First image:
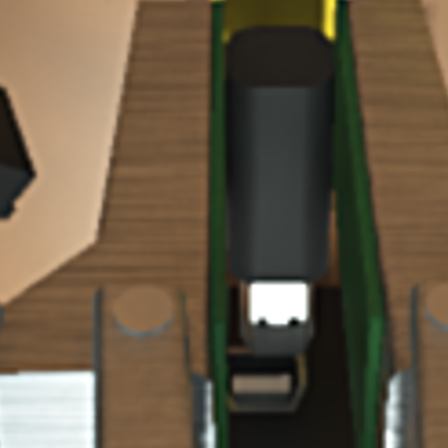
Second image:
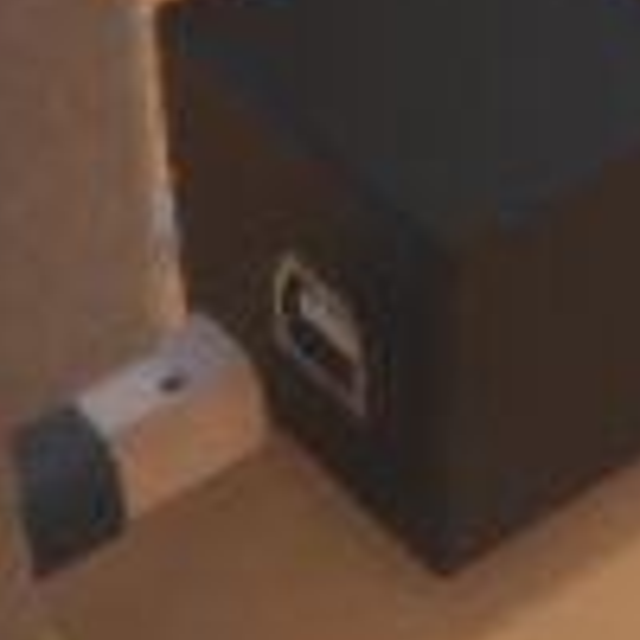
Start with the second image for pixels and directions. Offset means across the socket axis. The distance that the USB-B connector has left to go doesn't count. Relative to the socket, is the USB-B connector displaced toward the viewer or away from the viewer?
Away from the viewer
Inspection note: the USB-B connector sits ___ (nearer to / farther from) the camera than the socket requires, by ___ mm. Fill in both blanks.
Farther from, 2.1 mm
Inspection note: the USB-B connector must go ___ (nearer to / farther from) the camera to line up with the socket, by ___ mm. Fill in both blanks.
Nearer to, 2.1 mm
